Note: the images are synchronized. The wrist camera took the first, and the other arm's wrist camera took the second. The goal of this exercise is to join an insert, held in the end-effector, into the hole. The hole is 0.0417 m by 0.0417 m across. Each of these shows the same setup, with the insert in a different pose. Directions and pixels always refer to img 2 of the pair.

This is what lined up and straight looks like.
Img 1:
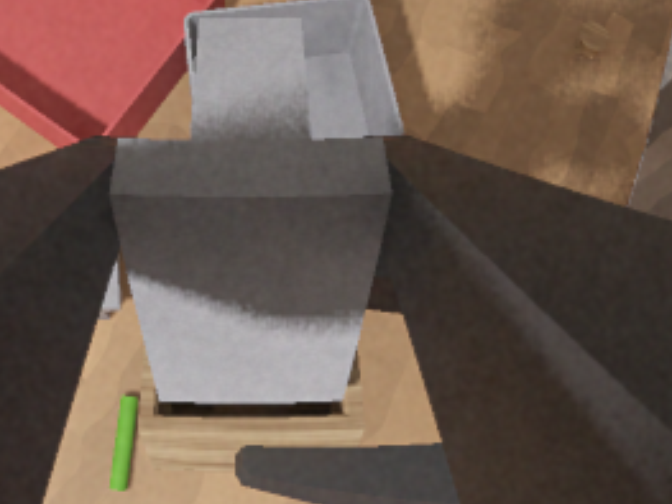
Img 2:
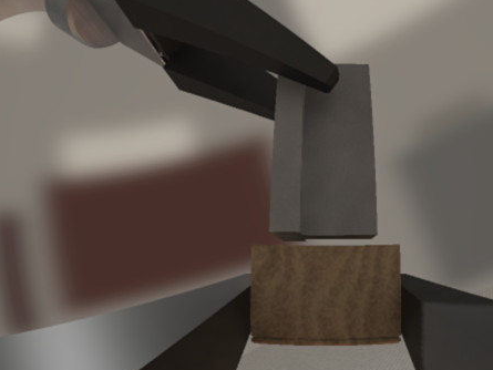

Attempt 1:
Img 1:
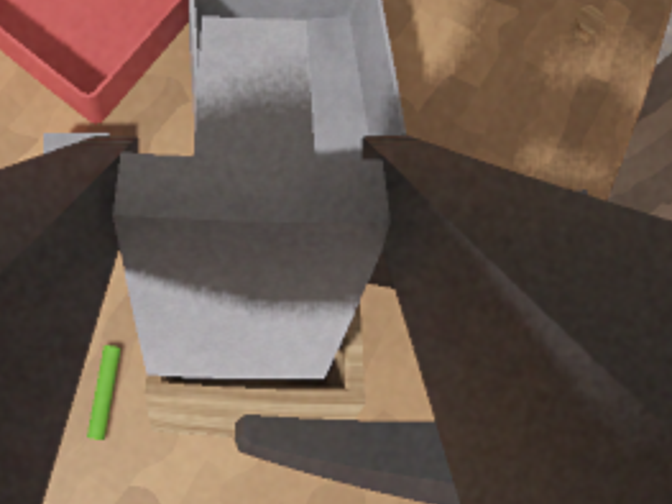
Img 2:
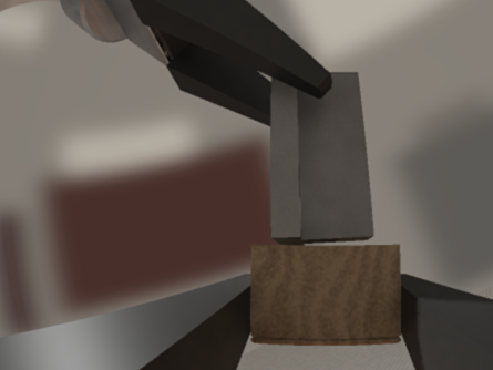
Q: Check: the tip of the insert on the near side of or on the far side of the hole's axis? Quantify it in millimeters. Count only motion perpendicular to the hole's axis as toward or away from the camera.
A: 5 mm to the far side
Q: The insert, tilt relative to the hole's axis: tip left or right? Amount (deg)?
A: 3° right
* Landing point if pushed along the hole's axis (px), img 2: (324, 250)
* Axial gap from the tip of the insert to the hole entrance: 4 mm

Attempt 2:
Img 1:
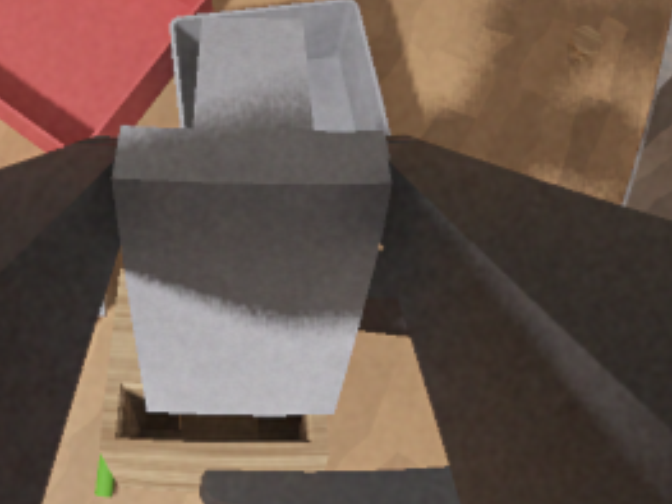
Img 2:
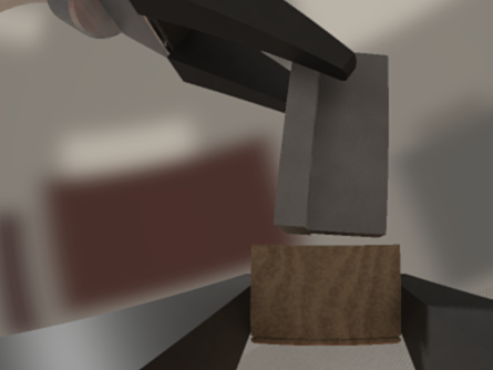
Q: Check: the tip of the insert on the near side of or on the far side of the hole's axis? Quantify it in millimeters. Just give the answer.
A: 6 mm to the near side
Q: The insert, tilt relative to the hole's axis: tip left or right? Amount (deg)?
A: 4° left
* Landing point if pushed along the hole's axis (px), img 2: (331, 248)
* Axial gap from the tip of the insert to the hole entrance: 6 mm

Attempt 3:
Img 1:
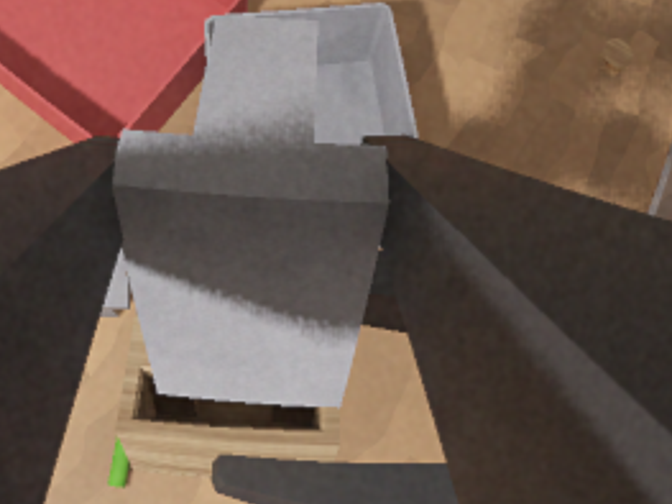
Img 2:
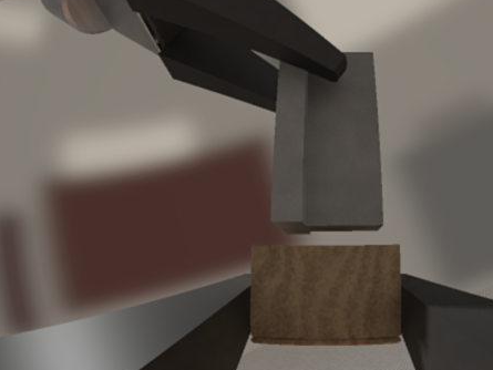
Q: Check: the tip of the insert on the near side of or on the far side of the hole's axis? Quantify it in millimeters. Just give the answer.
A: 5 mm to the near side
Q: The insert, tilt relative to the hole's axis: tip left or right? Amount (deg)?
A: 0°
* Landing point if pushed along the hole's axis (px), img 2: (330, 249)
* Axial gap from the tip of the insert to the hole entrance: 8 mm

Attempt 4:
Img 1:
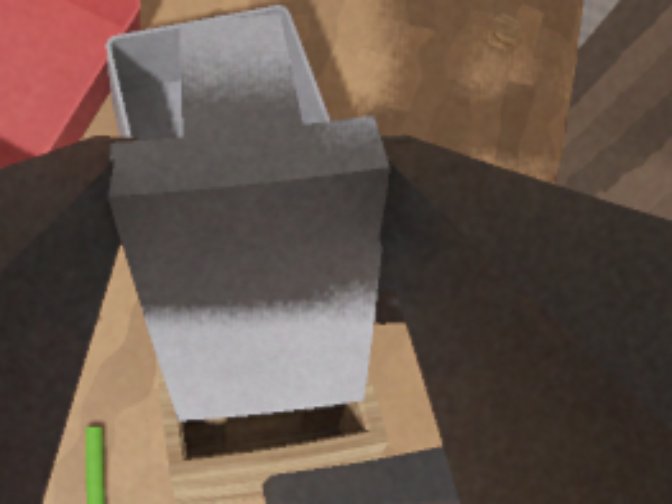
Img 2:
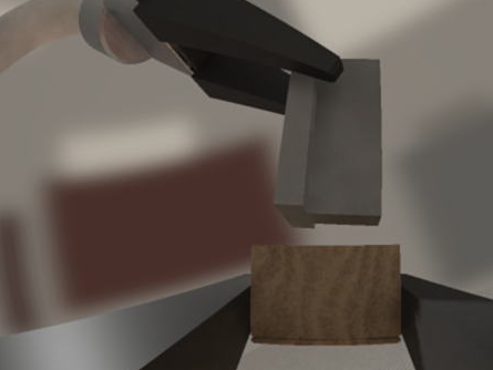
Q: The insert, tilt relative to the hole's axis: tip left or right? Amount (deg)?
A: 4° left
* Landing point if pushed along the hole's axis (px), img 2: (331, 249)
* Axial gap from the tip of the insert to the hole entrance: 13 mm

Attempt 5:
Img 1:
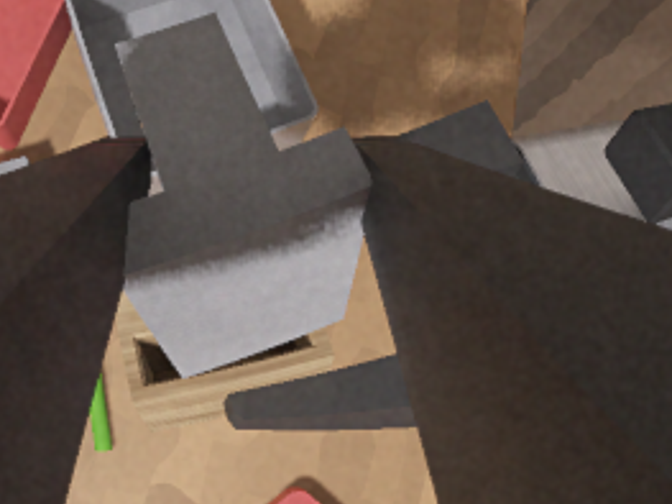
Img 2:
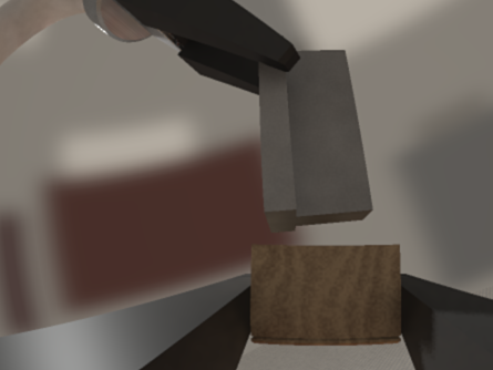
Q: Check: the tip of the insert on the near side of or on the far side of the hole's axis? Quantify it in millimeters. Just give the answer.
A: 6 mm to the near side
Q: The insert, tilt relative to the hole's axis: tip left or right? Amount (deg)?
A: 6° right
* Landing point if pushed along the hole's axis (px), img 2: (318, 248)
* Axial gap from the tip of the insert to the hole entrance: 12 mm
